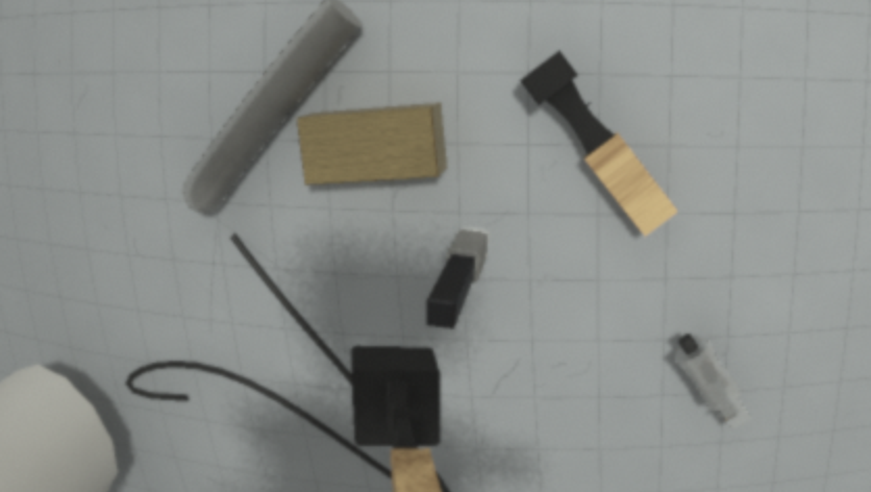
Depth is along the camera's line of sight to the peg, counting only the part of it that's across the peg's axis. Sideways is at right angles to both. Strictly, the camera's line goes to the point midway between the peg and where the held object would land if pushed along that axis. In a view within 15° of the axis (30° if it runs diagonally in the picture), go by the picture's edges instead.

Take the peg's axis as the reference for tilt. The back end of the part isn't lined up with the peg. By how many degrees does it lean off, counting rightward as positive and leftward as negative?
+16°
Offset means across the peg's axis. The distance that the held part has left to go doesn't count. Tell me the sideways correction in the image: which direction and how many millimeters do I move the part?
Right, 4 mm
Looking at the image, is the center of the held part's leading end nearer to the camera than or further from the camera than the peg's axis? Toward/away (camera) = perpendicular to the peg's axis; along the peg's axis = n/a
nearer
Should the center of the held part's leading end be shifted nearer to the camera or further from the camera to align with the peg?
further
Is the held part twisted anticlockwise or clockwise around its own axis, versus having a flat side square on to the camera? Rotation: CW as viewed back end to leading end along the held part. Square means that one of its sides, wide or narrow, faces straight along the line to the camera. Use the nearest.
clockwise
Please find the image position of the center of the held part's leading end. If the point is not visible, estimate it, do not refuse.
(392, 383)
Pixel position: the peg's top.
(440, 314)
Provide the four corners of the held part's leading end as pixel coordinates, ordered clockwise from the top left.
(350, 344), (434, 346), (433, 418), (353, 418)
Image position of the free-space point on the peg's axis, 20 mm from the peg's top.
(428, 342)
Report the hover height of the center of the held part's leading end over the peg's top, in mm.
61 mm
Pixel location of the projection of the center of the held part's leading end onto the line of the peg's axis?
(395, 415)
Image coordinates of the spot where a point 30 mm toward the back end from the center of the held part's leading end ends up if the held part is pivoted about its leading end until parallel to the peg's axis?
(357, 457)
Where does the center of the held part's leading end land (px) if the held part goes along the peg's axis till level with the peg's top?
(439, 288)
